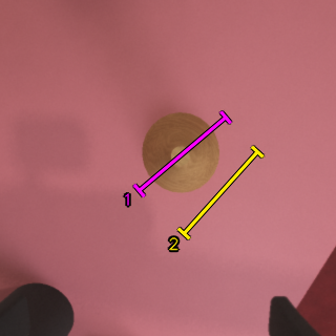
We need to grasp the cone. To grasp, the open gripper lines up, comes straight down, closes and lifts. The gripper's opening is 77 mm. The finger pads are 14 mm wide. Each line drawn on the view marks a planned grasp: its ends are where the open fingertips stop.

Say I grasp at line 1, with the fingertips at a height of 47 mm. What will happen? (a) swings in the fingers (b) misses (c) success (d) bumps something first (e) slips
c
